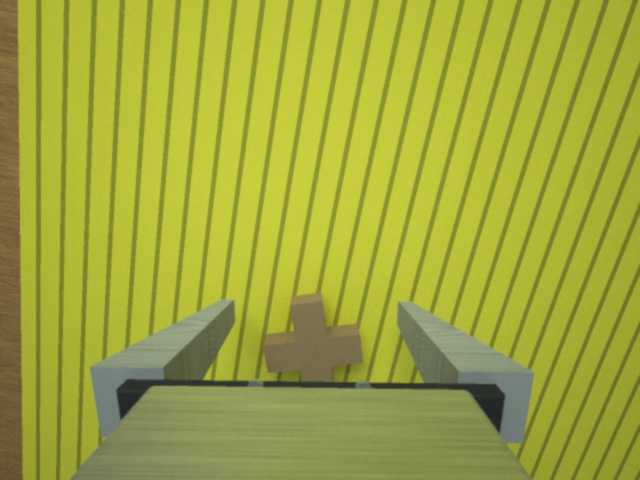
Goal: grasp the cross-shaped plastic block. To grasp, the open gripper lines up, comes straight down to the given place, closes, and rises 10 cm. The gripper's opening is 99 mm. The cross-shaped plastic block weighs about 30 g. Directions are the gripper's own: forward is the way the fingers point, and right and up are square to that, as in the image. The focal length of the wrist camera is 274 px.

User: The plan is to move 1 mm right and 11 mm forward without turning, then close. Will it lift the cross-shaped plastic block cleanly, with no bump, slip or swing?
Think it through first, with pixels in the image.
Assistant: Open fingertips: (241, 303) and (393, 304)
Their height above the table: 7 mm
Way in: clear.
The fingers overlap it by 8 mm from their tips.
Width at the pads: 19 mm
Once gripped, the pads press on it head-on.
Weight: about 30 g
Center of mass: (313, 347), 31 mm horizontally from the middle of where it's gripped
The pads can hold that.
Answer: Yes.

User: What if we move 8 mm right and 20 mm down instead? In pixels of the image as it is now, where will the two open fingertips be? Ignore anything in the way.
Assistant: (248, 340) and (407, 342)
